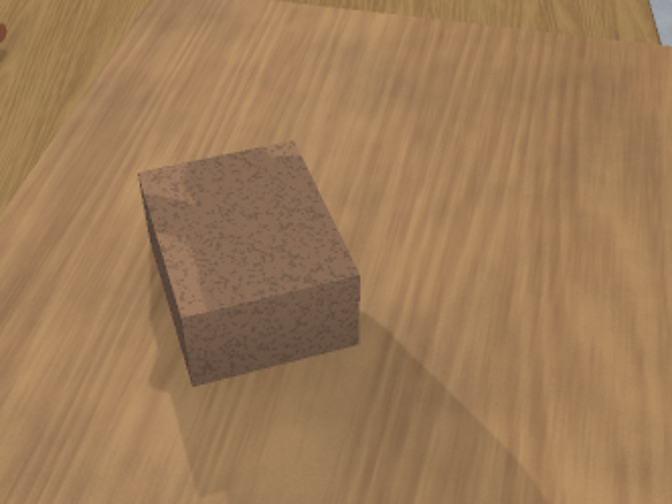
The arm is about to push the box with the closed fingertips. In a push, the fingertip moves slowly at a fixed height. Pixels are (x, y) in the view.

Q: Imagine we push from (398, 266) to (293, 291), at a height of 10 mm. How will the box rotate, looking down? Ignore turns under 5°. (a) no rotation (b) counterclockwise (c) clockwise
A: c
